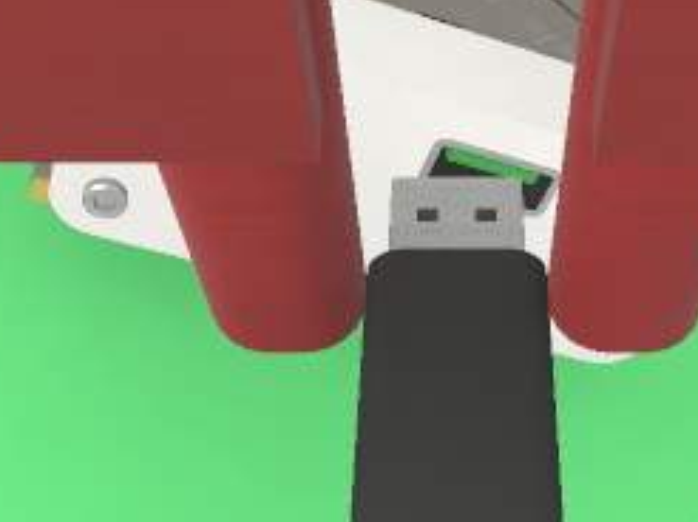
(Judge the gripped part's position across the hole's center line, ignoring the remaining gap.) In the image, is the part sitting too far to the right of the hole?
No
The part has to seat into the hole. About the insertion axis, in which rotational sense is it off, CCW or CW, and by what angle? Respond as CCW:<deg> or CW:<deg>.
CCW:23
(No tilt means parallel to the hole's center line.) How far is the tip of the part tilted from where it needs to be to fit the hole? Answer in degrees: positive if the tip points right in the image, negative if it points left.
+4°
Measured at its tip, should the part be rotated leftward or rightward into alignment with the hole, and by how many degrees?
Leftward, 4°
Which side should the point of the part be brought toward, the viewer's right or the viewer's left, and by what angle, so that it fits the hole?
The viewer's left, 4°
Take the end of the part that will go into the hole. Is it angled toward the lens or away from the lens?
Away from the lens
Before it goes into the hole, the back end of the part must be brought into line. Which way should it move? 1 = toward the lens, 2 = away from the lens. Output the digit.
2
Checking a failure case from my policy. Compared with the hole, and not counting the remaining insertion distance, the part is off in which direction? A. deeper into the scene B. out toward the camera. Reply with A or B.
B
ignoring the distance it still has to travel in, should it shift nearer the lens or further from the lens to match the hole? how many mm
further from the lens, 6.6 mm
